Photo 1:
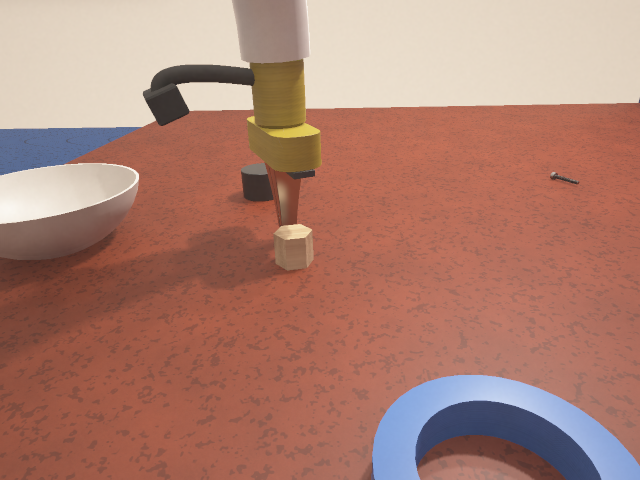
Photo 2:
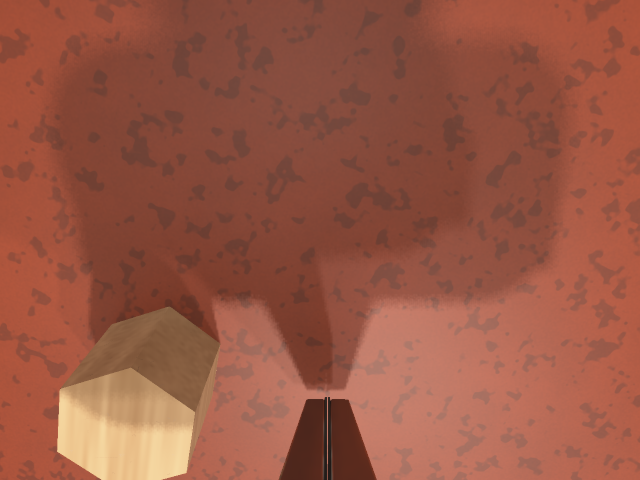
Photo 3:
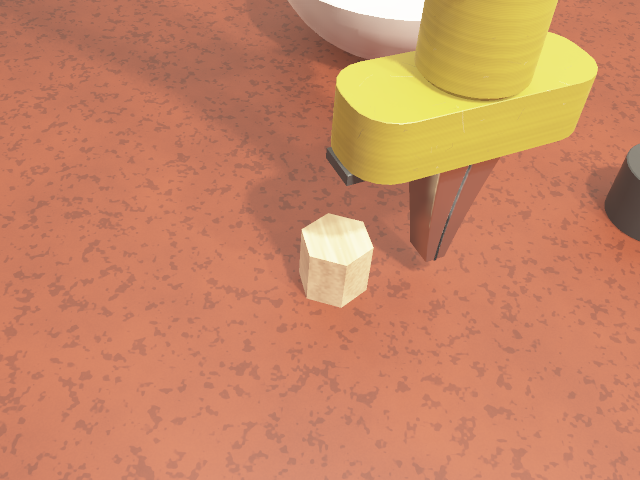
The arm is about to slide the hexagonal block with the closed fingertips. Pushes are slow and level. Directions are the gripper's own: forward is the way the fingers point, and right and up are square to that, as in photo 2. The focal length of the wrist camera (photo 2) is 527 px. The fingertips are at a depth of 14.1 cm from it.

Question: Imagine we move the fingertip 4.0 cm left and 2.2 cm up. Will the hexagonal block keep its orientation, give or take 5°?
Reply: No.

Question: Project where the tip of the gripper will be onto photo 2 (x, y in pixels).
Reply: (168, 350)

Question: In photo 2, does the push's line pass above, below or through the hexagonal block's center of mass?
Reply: Above it
